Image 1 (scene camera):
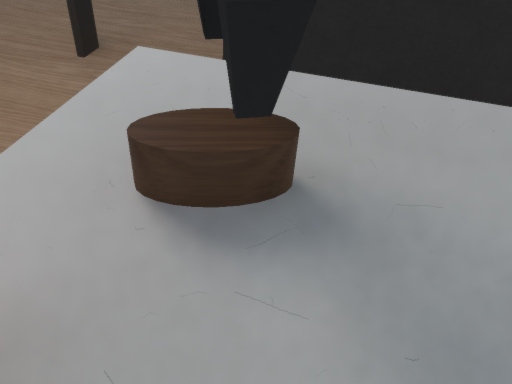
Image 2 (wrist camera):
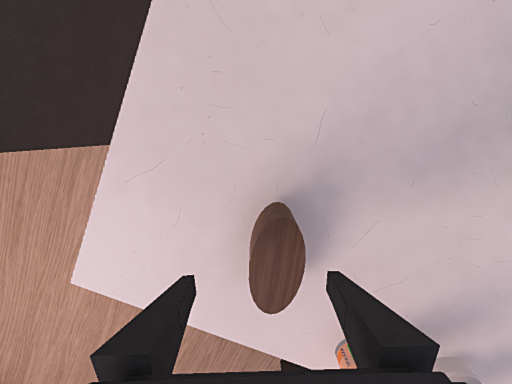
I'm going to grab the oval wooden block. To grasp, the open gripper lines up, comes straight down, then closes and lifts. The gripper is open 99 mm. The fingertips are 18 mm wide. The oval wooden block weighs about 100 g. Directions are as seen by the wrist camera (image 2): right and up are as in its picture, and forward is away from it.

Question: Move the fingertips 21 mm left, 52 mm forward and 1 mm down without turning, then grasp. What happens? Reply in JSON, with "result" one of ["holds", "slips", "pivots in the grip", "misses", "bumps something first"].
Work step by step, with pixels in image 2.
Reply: Open fingertips: (190, 261) and (287, 259)
Their height above the table: 22 mm
Way in: a finger hits the oval wooden block at (291, 279).
Answer: {"result": "bumps something first"}

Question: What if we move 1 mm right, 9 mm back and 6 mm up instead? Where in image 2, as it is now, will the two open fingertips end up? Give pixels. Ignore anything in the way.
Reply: (193, 282) and (332, 278)

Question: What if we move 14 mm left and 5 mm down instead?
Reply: (177, 291) and (308, 287)

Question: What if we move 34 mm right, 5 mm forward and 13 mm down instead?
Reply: (240, 297) and (367, 293)
